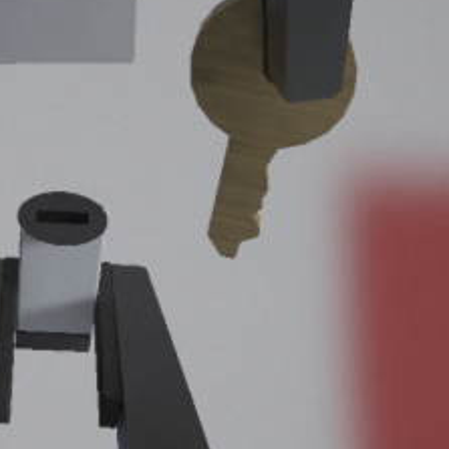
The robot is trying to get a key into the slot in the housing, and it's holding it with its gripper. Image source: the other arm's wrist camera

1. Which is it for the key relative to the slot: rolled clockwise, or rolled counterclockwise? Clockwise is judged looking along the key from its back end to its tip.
Clockwise
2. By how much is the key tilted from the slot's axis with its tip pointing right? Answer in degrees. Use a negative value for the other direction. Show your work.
Tip at (228, 252)
20 mm back along its center line: (259, 126)
If it were straight, that would be at (259, 125)
The difference has a component of 0.5 px right
At about 8.09 px/mm, that's 0.5 / 8.09 = 0.1 mm
Its back end leans asin(0.1 / 20) = 0° that way
Final answer: 0
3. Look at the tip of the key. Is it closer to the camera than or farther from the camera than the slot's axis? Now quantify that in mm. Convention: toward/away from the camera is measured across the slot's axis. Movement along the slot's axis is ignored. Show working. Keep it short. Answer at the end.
Tip at (228, 252), slot at (62, 217)
Gap along the axis ≈ 0.6 mm
Pushed straight in, it lands at (227, 255)
Its miss has a component of 10.0 px closer to the camera
Scale that way ≈ 4.35 px/mm
Offset = 10.0 / 4.35 = 2.3 mm
Final answer: 2.3 mm closer
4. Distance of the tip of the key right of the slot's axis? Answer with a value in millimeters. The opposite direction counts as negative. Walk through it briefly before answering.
Tip at (228, 252), slot at (62, 217)
Gap along the axis ≈ 0.6 mm
Pushed straight in, it lands at (227, 255)
Its miss has a component of 169.2 px right
Scale that way ≈ 7.23 px/mm
Offset = 169.2 / 7.23 = 23.4 mm
Final answer: 23.4
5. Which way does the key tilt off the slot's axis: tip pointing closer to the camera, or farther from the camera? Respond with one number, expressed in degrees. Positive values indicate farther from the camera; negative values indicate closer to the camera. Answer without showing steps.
1
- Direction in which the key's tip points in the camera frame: [-0.07, 0.75, 0.65]
